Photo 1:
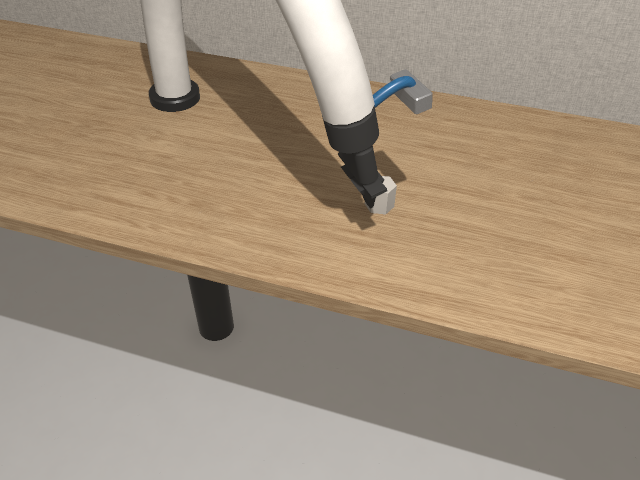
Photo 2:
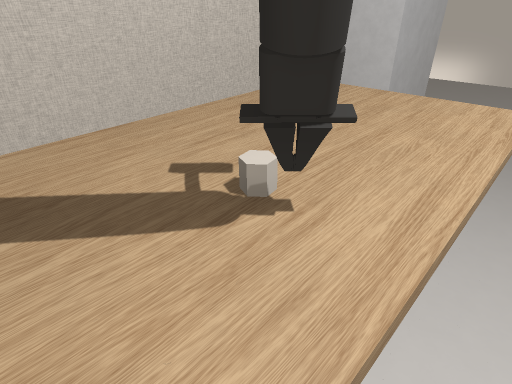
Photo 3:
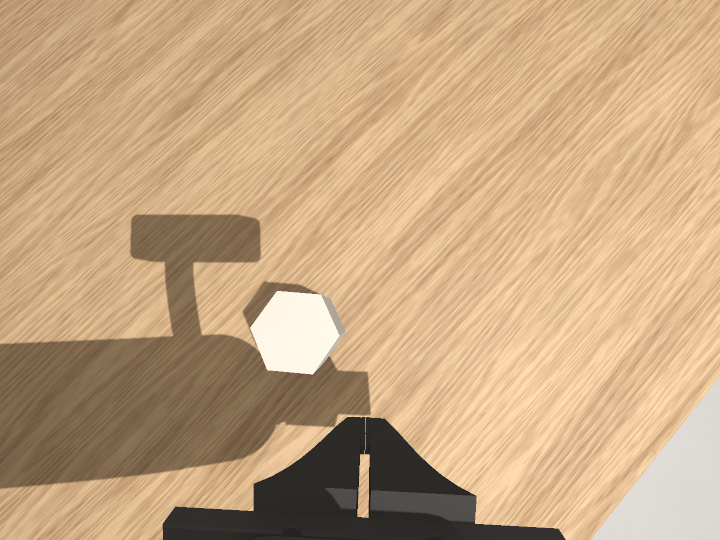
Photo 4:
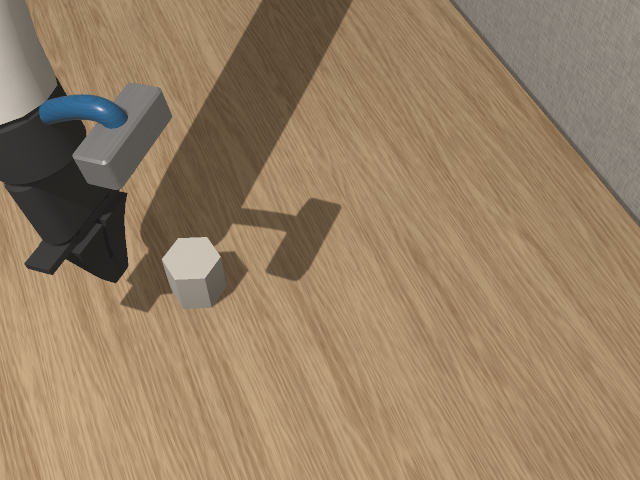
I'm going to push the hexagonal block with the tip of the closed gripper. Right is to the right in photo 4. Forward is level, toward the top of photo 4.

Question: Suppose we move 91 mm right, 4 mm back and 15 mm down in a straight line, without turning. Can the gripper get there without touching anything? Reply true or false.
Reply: false
